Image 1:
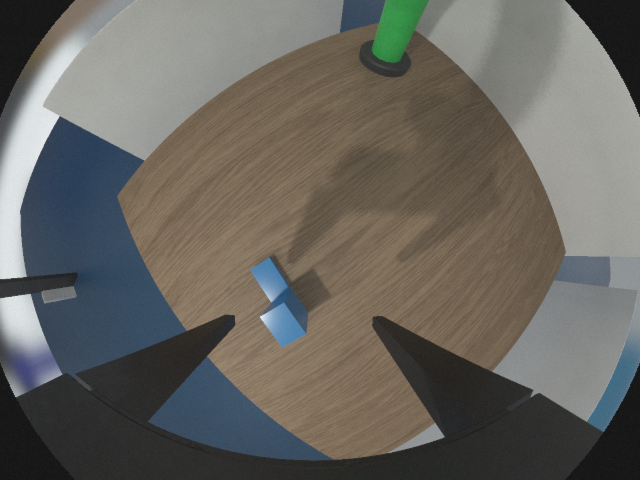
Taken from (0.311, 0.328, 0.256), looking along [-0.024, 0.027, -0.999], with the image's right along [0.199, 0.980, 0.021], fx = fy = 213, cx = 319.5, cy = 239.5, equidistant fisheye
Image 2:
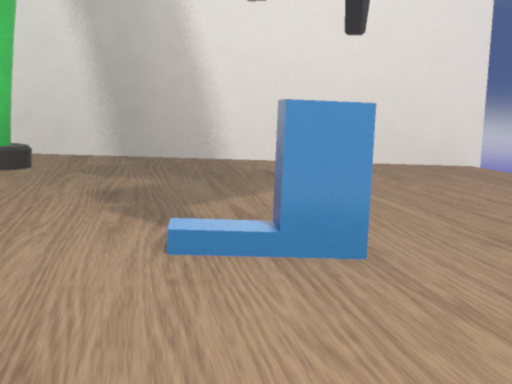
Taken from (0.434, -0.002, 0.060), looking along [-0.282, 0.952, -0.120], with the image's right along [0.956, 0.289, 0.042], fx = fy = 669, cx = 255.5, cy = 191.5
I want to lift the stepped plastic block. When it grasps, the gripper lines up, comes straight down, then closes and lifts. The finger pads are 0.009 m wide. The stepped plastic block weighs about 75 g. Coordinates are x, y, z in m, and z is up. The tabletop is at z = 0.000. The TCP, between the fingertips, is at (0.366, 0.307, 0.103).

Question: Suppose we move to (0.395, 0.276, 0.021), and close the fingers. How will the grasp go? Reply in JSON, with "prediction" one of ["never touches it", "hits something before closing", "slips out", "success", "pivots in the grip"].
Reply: {"prediction": "slips out"}

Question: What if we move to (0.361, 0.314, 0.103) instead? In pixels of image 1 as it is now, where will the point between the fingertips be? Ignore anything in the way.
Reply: (309, 315)

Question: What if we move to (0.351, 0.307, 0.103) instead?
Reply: (298, 305)

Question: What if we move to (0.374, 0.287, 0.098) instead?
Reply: (281, 334)

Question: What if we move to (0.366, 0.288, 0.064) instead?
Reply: (285, 312)

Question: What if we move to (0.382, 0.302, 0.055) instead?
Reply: (304, 322)

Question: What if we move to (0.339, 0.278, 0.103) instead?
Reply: (257, 296)

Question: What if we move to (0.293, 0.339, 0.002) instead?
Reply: (321, 229)

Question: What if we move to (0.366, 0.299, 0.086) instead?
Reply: (294, 318)
